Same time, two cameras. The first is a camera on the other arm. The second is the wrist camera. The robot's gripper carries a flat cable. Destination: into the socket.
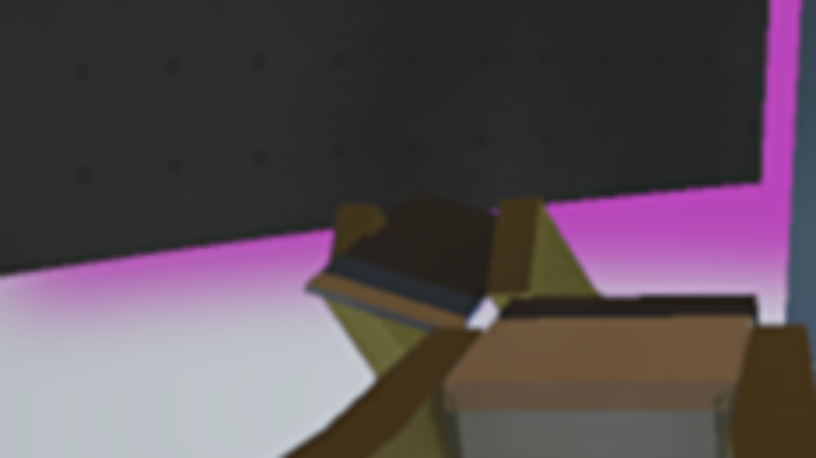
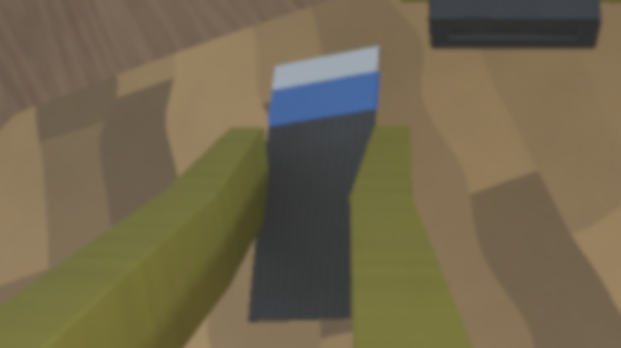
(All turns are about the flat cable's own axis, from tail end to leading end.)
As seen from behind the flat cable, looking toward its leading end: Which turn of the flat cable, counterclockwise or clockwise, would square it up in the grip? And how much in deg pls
19.4° clockwise
